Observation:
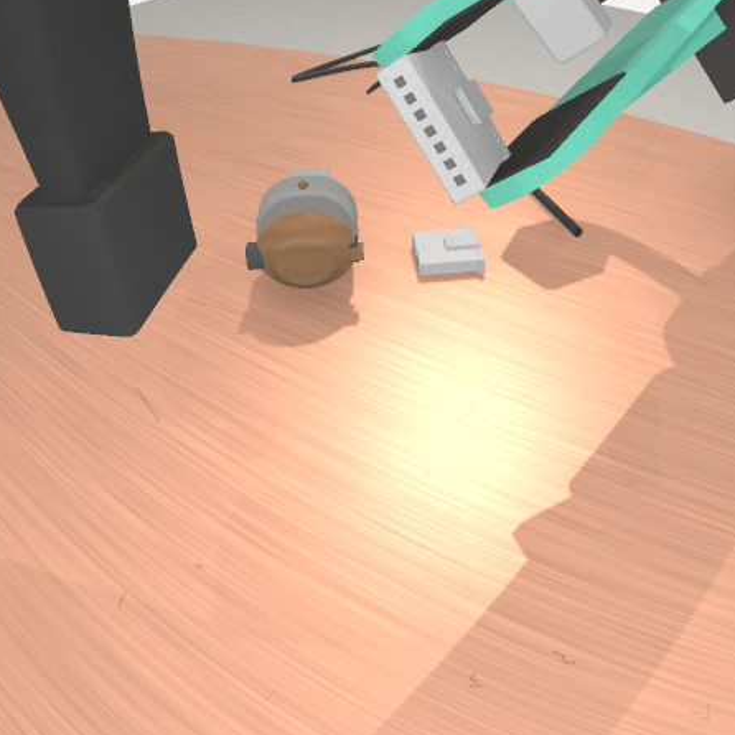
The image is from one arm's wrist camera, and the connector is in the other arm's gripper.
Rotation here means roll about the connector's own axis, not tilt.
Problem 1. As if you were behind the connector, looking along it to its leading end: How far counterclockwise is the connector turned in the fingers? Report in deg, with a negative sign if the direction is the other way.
6.0
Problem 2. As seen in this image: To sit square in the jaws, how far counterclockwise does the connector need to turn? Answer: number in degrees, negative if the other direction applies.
6.0
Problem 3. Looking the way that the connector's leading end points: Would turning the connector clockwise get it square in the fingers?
Yes
